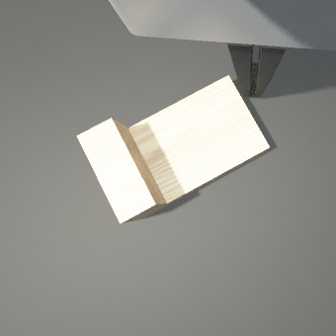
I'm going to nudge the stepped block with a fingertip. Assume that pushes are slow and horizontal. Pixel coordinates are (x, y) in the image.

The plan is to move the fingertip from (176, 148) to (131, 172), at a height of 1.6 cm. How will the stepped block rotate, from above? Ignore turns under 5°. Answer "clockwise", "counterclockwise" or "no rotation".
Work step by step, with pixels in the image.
In the image, it goes mostly left.
The center of mass is at (166, 154).
The push's line passes through the center of mass.
Pushing left, through the center of mass, slides it with almost no turn.
Answer: no rotation
